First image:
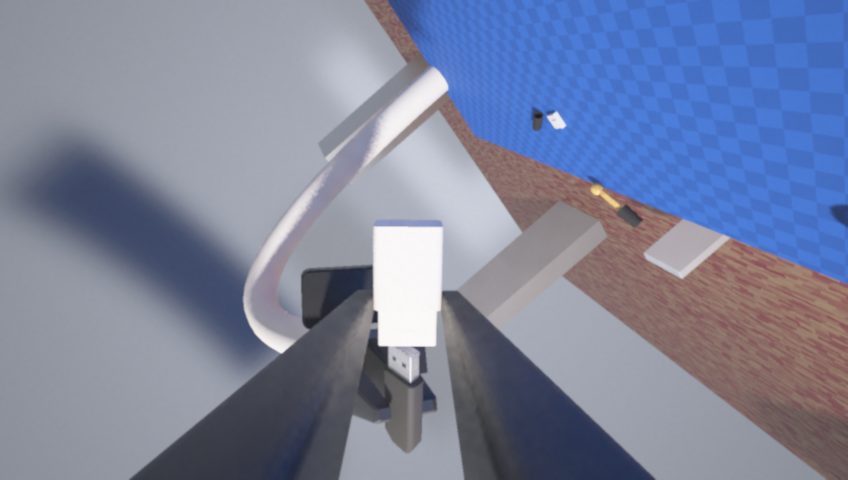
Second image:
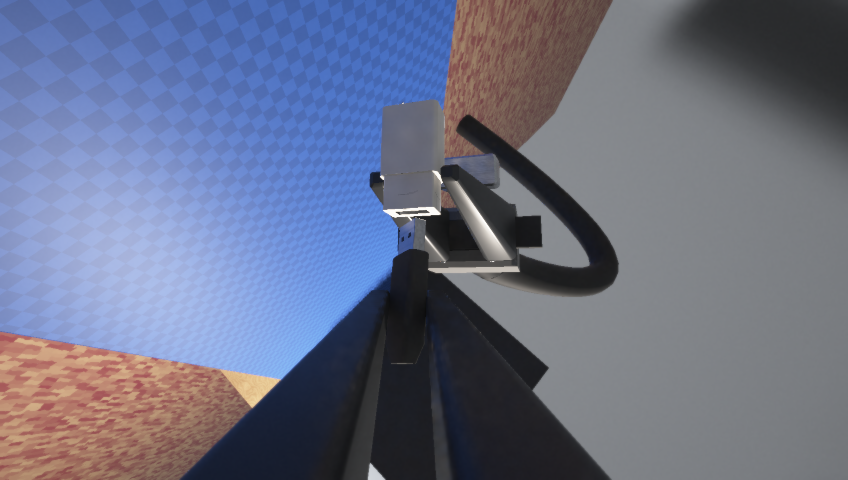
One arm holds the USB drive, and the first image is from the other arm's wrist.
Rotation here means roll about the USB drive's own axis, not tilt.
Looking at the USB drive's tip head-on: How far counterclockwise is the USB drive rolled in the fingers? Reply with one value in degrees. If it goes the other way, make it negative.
28
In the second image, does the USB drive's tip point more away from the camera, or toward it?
Away
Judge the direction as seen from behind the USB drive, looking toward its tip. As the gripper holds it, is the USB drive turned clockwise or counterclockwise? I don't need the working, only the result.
Clockwise
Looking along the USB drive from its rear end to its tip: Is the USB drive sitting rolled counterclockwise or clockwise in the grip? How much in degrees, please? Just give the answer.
28 degrees clockwise
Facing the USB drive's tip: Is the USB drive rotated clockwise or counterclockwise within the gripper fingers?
Counterclockwise
